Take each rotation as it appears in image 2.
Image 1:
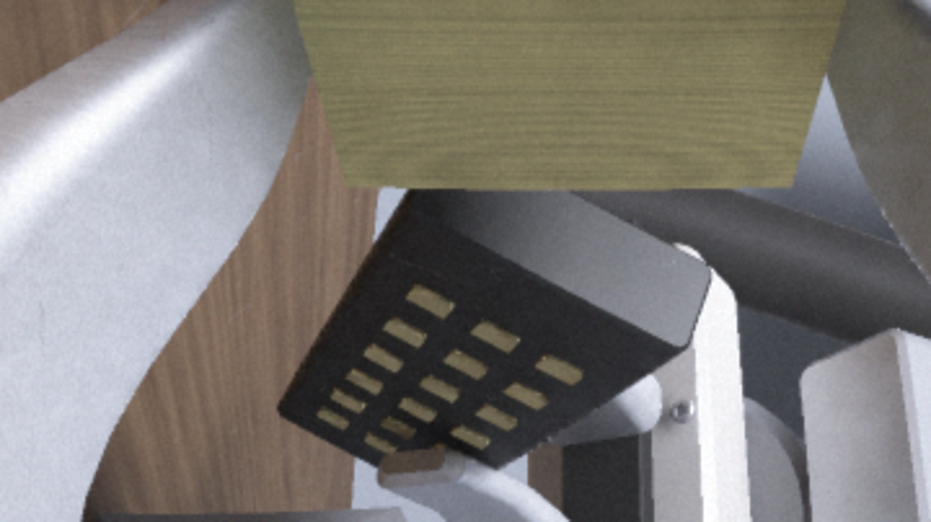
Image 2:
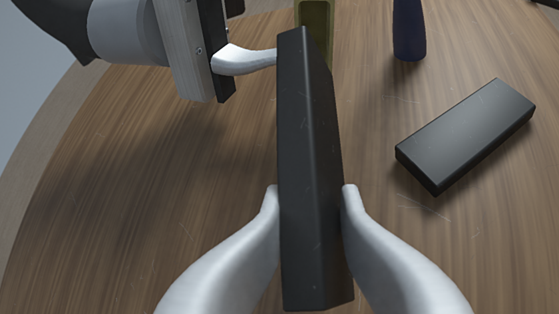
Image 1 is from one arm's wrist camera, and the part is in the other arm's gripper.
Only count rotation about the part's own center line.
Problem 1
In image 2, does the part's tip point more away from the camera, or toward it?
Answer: Away
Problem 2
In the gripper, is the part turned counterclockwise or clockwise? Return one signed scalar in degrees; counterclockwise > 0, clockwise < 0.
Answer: 20
